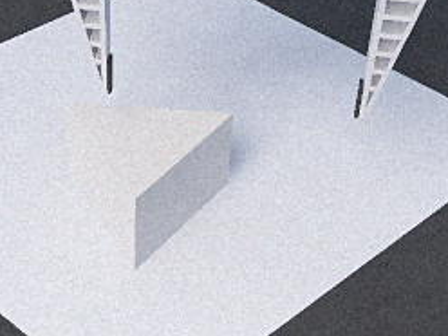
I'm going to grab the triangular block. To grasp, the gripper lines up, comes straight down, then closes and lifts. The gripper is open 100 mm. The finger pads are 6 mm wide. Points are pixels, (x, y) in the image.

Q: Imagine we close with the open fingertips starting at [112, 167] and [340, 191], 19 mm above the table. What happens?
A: A finger hits the triangular block on the way in.
